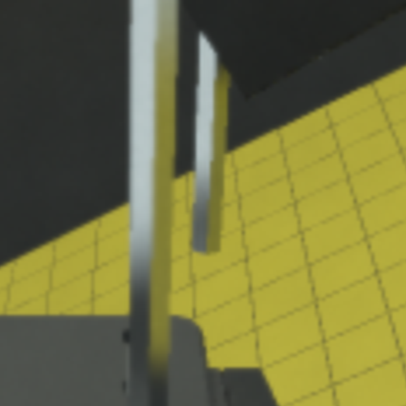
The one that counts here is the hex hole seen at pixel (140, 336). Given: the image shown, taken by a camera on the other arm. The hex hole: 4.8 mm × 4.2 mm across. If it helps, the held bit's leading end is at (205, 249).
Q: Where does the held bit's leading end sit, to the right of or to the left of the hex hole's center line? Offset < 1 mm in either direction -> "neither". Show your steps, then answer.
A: Tip at (205, 249), hex hole at (140, 336)
Gap along the axis ≈ 1.6 mm
Pushed straight in, it lands at (205, 260)
Its miss has a component of 62.5 px to the right
Scale that way ≈ 8.27 px/mm
Offset = 62.5 / 8.27 = 7.6 mm
So: Right

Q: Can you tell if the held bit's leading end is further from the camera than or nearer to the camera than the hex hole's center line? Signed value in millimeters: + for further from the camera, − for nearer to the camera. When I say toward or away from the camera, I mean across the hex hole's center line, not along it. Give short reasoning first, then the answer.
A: Tip at (205, 249), hex hole at (140, 336)
Gap along the axis ≈ 1.6 mm
Pushed straight in, it lands at (205, 260)
Its miss has a component of 77.6 px further from the camera
Scale that way ≈ 3.63 px/mm
Offset = 77.6 / 3.63 = 21.4 mm
So: 21.4

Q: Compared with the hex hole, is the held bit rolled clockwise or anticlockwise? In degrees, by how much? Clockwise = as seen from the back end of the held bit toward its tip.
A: Can't tell exactly from this view: somewhere between 21° clockwise and 26° anticlockwise. I'd look again from closer, or from another side.
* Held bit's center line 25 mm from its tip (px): (214, 60)
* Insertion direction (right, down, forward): [0.00, 0.90, 0.44]
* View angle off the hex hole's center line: 62°
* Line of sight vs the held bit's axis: 67°
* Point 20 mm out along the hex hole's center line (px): (142, 169)
